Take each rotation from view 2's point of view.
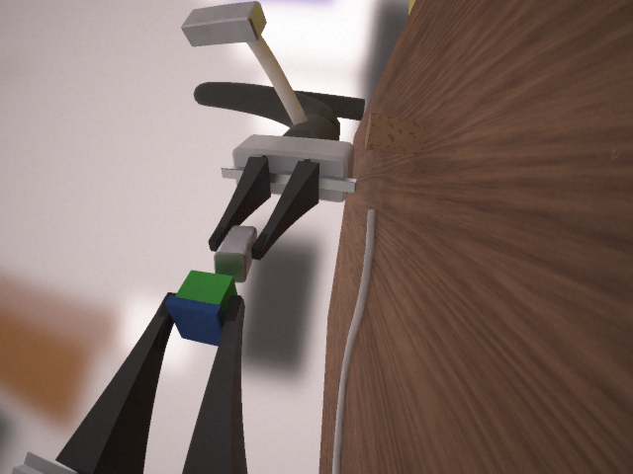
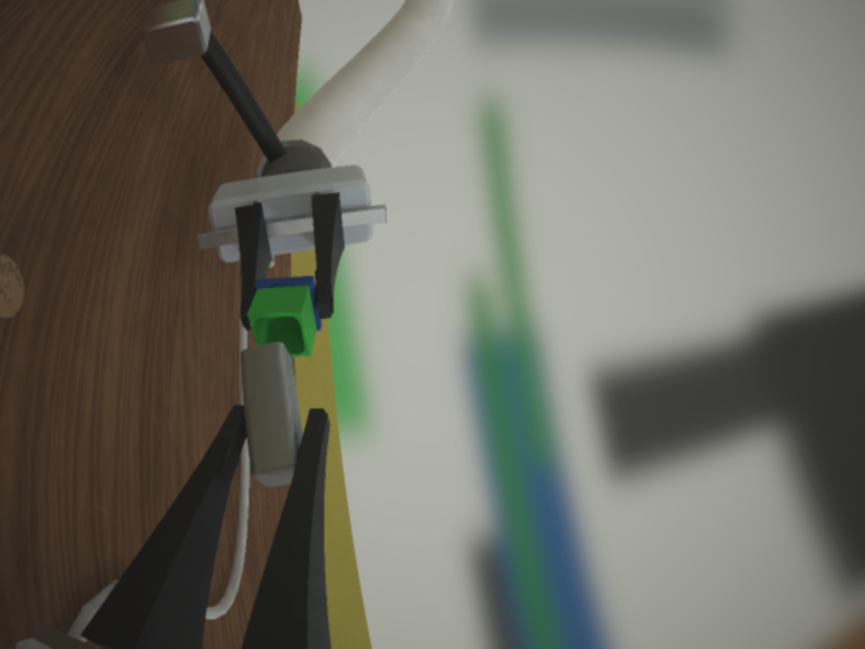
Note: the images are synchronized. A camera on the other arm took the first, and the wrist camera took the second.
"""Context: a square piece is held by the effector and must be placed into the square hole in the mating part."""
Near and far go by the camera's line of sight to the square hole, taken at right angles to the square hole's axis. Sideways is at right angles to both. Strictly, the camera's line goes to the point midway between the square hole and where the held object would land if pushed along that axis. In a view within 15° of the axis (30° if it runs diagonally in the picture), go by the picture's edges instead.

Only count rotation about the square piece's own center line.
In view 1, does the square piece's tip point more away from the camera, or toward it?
Toward
